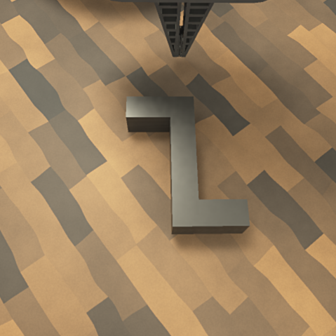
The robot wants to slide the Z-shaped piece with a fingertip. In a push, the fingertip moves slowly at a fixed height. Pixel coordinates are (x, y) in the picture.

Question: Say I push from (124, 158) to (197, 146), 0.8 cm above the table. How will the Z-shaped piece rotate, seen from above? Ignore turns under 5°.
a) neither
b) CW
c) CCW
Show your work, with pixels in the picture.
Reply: In the picture, it goes mostly right.
The center of mass is at (182, 162).
The push's line passes above the center of mass.
Pushing right, above the center of mass, turns it clockwise.
Answer: b
